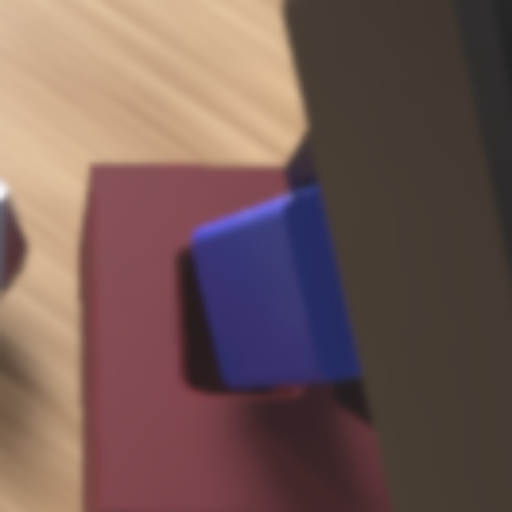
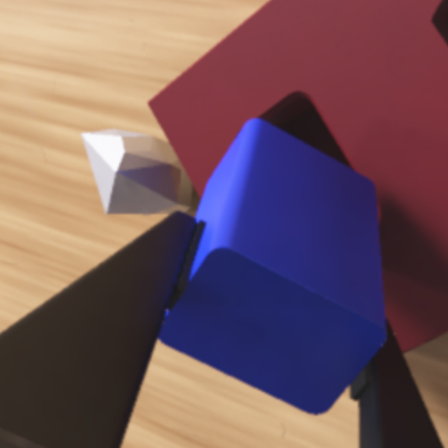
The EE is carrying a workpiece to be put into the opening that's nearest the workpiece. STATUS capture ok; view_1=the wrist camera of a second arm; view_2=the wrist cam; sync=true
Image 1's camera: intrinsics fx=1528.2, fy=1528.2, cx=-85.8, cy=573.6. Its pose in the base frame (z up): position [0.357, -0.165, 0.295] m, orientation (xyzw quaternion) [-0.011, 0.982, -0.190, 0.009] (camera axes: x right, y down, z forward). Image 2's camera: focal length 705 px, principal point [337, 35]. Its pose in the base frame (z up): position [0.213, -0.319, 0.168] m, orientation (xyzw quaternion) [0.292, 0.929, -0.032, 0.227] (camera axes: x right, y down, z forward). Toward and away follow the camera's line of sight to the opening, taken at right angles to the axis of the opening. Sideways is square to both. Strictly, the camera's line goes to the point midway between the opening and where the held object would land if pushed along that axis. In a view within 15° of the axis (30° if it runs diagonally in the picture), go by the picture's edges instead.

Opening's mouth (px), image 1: [240, 319]
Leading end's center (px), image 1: [258, 298]
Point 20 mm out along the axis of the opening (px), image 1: [260, 263]
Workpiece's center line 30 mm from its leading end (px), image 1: [325, 283]
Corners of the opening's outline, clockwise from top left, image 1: [180, 250], [291, 251], [302, 392], [187, 390]
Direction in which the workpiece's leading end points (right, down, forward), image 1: [-0.17, -0.09, 0.98]
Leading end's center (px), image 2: [291, 187]
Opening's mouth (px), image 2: [304, 178]
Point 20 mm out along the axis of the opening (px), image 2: [255, 203]
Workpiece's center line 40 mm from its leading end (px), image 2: [273, 321]
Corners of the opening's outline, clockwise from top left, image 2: [235, 141], [302, 92], [380, 218], [306, 262]
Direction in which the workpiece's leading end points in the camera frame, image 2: [0.01, -0.33, 0.94]
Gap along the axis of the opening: 9.1 mm
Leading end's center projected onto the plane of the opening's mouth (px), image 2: [311, 176]
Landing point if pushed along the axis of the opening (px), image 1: [249, 322]
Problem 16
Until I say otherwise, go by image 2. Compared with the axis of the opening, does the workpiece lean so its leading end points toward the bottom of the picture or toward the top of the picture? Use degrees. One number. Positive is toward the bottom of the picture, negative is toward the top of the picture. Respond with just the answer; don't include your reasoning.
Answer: -25
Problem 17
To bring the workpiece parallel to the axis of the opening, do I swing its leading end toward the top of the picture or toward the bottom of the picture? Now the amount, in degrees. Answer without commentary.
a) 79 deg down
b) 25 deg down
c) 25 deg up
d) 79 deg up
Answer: b
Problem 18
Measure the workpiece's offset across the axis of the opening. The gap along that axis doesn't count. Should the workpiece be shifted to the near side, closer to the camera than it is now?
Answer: No
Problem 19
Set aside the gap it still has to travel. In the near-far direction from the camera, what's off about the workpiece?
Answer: It's too near the camera.
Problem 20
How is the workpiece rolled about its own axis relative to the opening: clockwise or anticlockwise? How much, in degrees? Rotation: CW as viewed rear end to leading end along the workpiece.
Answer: Anticlockwise, 19 deg
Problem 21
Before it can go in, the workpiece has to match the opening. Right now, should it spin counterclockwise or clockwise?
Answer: clockwise
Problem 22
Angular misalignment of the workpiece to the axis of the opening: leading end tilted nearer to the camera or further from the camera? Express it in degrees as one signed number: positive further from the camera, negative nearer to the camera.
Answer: +15
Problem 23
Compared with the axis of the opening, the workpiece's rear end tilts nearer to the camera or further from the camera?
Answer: Nearer
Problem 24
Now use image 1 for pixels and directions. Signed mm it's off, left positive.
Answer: -1.9 mm
